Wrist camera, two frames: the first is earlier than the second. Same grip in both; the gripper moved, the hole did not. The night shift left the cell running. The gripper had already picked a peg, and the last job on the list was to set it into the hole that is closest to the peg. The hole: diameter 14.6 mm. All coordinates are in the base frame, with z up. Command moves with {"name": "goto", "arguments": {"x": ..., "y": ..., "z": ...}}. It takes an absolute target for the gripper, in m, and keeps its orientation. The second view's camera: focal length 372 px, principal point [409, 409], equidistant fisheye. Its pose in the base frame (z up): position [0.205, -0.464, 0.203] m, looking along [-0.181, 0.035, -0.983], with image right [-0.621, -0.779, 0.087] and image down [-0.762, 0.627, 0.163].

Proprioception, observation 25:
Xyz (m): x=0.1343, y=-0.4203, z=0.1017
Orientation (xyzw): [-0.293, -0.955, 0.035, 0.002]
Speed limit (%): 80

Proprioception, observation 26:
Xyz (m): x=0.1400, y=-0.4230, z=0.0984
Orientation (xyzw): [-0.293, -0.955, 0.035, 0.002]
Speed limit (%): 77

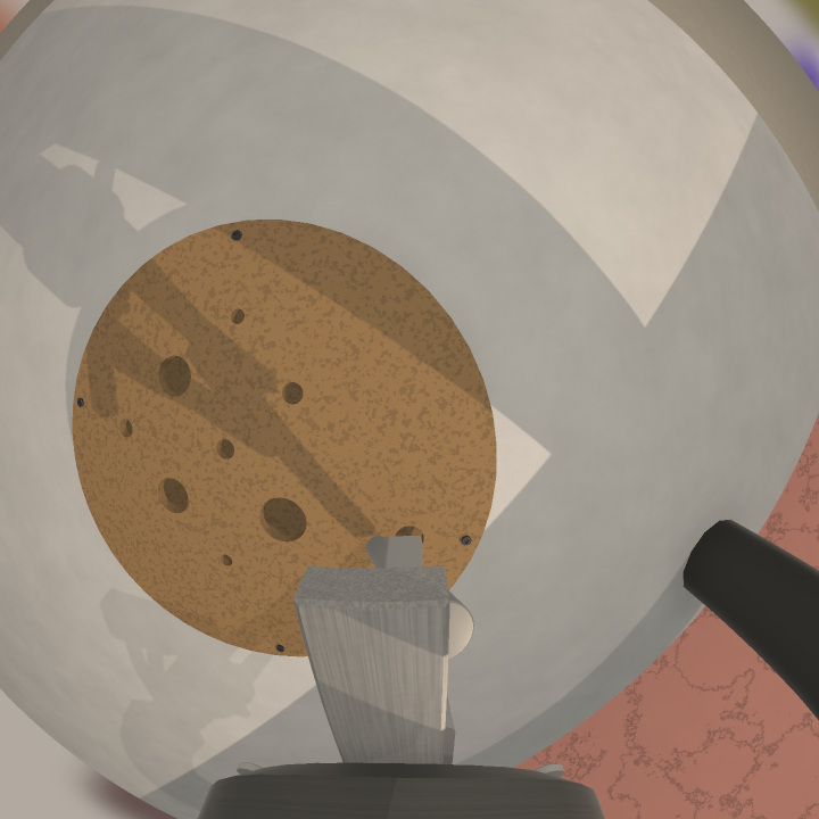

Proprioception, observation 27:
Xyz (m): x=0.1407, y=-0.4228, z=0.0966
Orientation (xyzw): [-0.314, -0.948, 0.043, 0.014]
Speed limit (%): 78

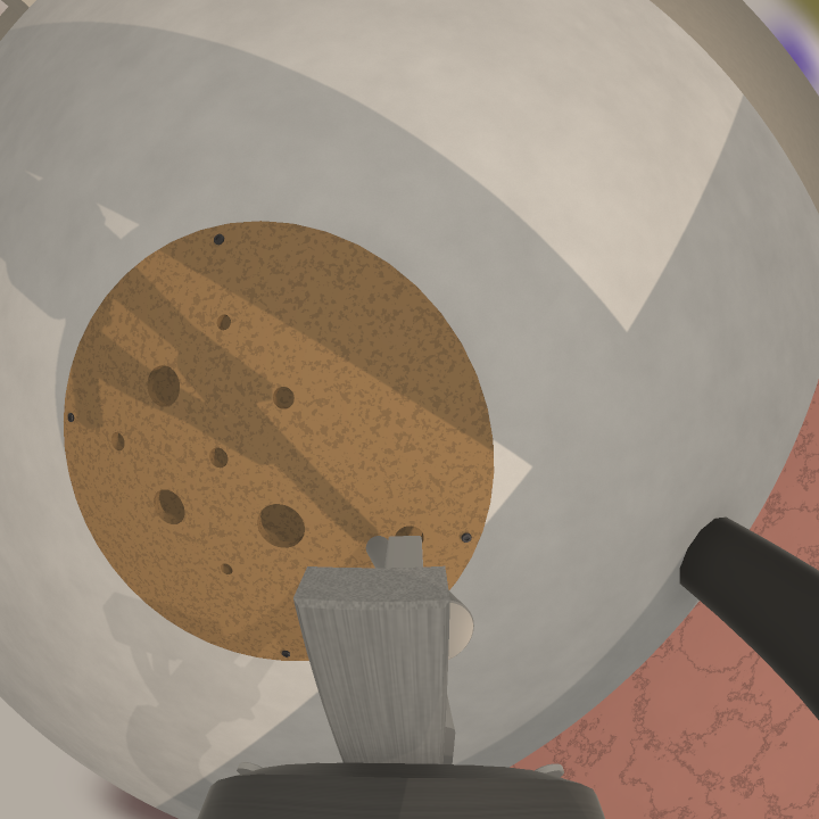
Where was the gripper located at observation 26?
x=0.1400, y=-0.4230, z=0.0984

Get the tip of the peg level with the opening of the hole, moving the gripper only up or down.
{"name": "goto", "arguments": {"x": 0.1407, "y": -0.4228, "z": 0.0896}}

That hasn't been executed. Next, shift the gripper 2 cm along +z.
{"name": "goto", "arguments": {"x": 0.1407, "y": -0.4228, "z": 0.1166}}
